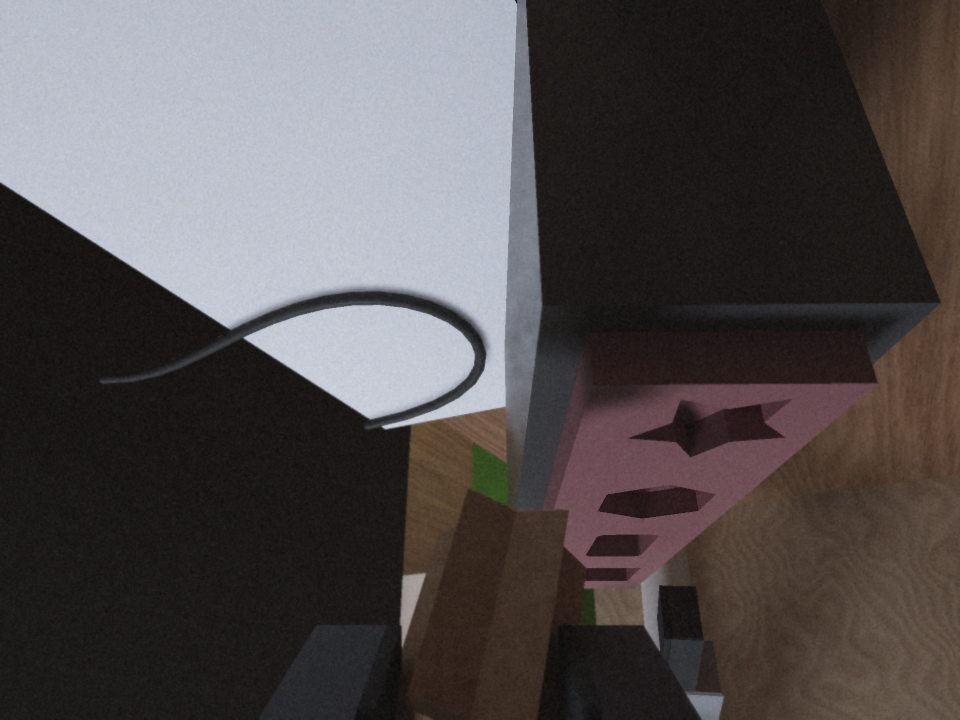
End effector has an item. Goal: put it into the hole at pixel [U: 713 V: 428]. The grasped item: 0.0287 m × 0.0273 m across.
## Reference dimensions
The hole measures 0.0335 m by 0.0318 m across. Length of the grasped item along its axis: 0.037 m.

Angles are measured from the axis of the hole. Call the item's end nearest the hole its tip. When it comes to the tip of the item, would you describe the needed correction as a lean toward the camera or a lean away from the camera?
Toward
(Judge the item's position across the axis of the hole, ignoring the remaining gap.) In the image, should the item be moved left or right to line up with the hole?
Right
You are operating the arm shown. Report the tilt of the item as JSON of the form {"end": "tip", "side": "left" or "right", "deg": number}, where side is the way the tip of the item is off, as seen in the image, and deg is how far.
{"end": "tip", "side": "right", "deg": 9}
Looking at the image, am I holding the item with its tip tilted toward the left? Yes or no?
No
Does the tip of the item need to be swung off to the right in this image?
No.
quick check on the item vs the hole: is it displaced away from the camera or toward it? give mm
toward the camera, 10.4 mm
